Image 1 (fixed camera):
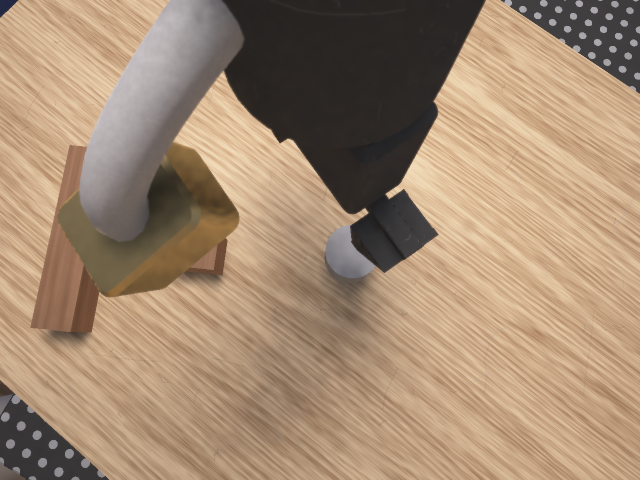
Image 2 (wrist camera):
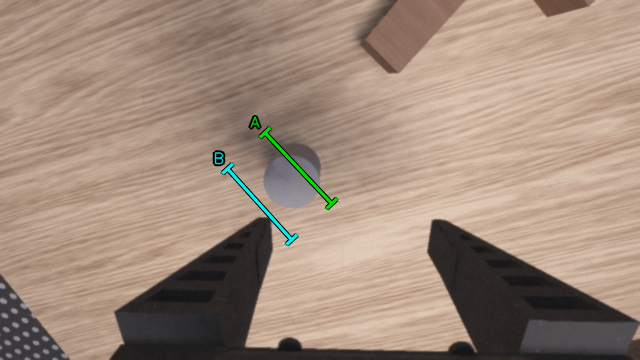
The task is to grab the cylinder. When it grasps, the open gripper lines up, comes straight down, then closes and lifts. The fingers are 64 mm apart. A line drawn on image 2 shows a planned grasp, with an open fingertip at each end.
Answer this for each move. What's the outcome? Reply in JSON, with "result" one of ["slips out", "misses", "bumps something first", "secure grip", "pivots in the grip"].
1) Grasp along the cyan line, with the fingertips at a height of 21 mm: {"result": "misses"}
